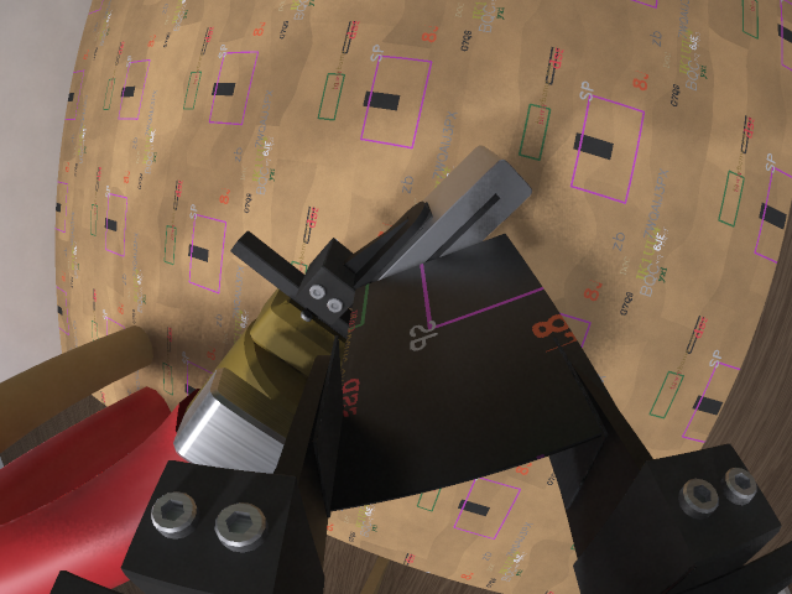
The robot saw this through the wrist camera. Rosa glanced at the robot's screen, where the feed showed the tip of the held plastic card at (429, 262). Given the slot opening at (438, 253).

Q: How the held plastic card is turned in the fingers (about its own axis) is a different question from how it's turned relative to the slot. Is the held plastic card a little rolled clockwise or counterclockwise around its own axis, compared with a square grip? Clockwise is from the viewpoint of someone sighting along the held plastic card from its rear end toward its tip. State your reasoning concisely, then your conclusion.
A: Across its tip, its midline runs from (360, 288) to (501, 235)
Square in the fingers, that would run from (353, 260) to (504, 264)
So it's rolled about 24° counterclockwise
So: Counterclockwise
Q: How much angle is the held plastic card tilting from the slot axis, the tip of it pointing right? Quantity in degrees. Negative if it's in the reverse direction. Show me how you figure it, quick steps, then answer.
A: Tip at (429, 262)
50 mm back along its center line: (445, 350)
If it were straight, that would be at (445, 350)
The difference has a component of 0.0 px left
At about 4.41 px/mm, that's 0.0 / 4.41 = 0.0 mm
Its rear end leans asin(0.0 / 50) = 0° that way
So: 0
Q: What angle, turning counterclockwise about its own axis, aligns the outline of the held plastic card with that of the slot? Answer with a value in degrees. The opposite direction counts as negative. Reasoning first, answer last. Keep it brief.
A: Across its tip, its midline runs from (360, 288) to (501, 235)
Matched to the slot, that would run from (379, 311) to (485, 208)
So it's rolled about 25° clockwise
So: 25
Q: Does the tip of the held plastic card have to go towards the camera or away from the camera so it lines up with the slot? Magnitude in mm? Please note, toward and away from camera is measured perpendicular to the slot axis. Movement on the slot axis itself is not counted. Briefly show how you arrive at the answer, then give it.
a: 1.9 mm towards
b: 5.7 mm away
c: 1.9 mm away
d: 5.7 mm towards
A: Tip at (429, 262), slot at (438, 253)
Gap along the axis ≈ 1.2 mm
Pushed straight in, it lands at (429, 260)
Its miss has a component of 5.2 px away from the camera
Scale that way ≈ 2.74 px/mm
Offset = 5.2 / 2.74 = 1.9 mm
So: a
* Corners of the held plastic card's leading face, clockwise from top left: (359, 287), (501, 234), (502, 236), (360, 289)
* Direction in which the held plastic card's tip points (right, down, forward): [0.00, -0.48, 0.88]
